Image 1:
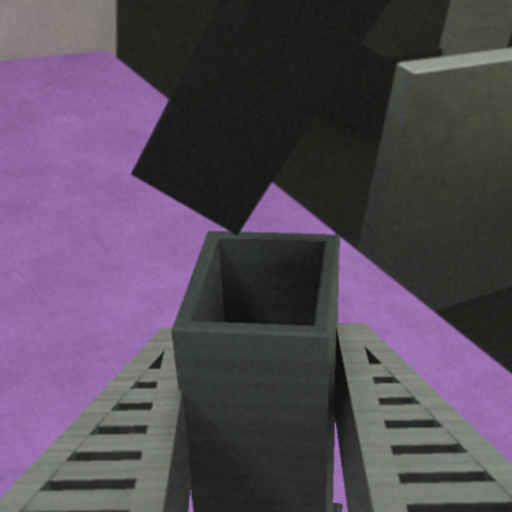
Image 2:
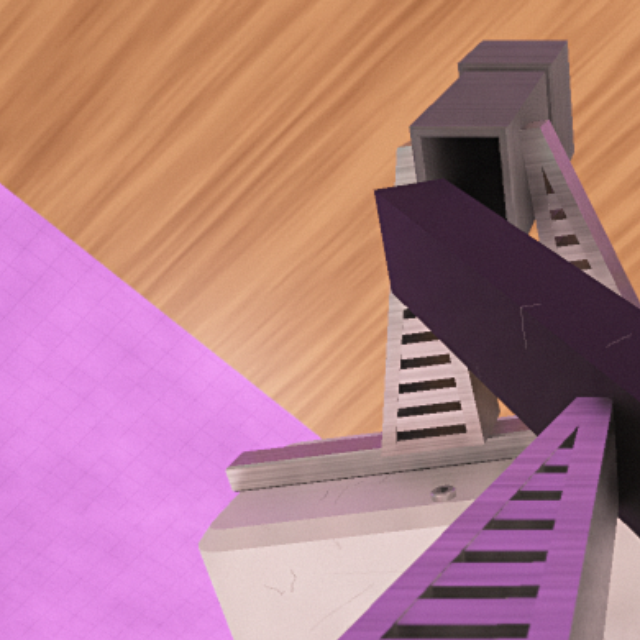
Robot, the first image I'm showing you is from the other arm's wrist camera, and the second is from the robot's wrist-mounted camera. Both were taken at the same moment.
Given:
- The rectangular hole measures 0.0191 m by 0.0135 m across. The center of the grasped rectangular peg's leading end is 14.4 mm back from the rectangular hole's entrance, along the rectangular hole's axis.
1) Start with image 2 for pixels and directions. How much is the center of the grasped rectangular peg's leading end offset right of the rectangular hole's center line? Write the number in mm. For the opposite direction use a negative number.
-5.6
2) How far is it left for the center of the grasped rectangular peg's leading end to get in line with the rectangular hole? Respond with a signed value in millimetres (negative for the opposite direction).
-5.6
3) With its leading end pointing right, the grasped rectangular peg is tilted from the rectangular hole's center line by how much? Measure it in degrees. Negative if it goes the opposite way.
-32
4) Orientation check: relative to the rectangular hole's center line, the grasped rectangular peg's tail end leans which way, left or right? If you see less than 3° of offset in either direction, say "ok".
right
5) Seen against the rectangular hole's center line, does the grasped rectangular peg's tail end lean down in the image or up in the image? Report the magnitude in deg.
0°
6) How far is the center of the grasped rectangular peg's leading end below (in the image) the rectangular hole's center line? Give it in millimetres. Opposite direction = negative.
3.0
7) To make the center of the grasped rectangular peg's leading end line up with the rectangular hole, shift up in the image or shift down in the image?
up
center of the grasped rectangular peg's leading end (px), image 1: (200, 168)
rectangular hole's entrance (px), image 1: (262, 276)
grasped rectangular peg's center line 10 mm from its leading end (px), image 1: (247, 86)
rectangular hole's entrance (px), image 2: (465, 193)
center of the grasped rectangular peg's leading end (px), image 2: (417, 235)
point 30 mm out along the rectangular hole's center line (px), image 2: (427, 250)
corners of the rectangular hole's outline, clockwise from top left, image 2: (419, 137), (498, 137), (509, 245), (434, 245)
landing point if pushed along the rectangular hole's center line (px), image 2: (436, 209)
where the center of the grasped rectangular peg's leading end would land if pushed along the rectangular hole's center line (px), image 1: (210, 288)
